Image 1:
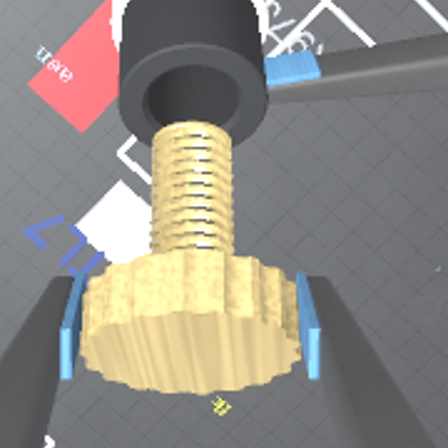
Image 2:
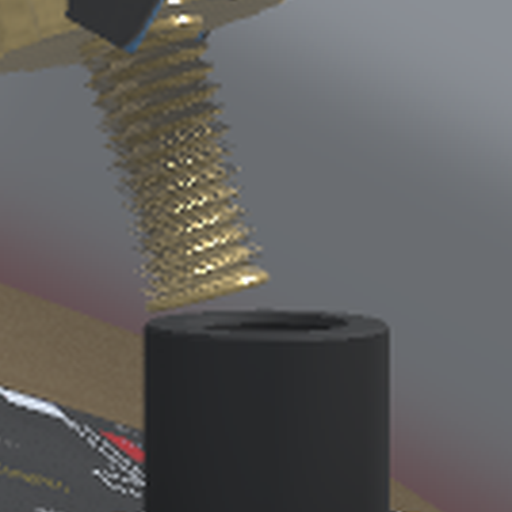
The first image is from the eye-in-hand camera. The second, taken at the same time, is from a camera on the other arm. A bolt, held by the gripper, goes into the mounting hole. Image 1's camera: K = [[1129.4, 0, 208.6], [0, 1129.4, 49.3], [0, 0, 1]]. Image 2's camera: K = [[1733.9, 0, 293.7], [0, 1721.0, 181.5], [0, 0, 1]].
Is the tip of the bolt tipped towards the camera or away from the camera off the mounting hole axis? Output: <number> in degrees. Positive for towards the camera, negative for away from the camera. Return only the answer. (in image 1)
14.9

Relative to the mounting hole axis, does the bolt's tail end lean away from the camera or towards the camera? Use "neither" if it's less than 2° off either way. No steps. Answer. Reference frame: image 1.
Away

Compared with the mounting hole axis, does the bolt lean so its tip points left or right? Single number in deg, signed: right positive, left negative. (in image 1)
2.0

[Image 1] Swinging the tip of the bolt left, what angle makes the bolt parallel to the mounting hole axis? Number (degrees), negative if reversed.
2.0

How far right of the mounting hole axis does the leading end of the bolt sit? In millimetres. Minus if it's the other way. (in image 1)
-0.5

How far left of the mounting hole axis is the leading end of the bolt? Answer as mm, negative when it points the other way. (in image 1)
0.5

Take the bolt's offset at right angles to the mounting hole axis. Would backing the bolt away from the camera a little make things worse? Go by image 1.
Yes
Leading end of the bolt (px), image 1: (191, 141)
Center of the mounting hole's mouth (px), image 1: (193, 104)
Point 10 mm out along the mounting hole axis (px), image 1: (195, 151)
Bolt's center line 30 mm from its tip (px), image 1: (191, 335)
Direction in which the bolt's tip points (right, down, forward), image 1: [-0.01, -0.80, 0.59]
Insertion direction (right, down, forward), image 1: [-0.04, -0.62, 0.78]
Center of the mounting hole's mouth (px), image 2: (266, 322)
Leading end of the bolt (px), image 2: (208, 297)
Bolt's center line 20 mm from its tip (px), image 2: (152, 83)
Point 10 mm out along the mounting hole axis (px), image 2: (267, 211)
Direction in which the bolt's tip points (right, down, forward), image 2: [0.25, 0.97, -0.01]
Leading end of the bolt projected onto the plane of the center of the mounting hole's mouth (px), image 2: (208, 321)
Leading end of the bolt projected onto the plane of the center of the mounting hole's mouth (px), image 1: (191, 131)

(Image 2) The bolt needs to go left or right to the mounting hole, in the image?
Right
